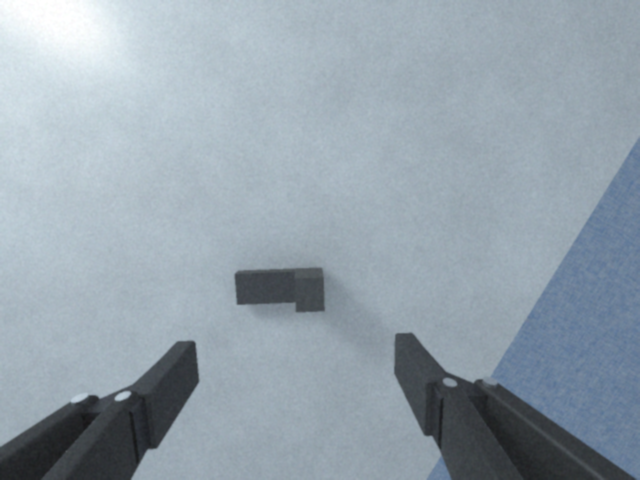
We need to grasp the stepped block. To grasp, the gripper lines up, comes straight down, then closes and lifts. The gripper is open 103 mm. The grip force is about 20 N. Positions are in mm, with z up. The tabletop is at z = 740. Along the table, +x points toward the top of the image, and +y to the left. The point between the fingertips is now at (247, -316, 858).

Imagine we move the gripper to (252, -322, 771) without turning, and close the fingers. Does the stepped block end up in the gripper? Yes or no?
Yes

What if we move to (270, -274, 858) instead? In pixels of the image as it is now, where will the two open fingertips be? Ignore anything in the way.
(109, 320) and (313, 313)

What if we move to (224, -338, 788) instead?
(266, 335) and (393, 331)

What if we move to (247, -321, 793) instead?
(241, 310) and (374, 306)

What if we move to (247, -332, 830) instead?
(242, 334) and (404, 328)

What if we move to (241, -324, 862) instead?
(211, 377) and (412, 369)

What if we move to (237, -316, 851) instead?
(204, 371) and (389, 363)

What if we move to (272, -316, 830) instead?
(215, 297) and (381, 292)

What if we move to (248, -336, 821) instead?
(253, 325) and (406, 320)
